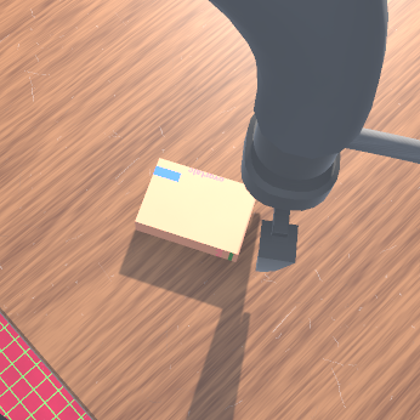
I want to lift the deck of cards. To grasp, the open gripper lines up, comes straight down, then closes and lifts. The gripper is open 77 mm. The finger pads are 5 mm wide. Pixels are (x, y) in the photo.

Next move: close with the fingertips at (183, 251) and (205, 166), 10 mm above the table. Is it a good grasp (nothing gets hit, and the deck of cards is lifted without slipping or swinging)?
Yes.
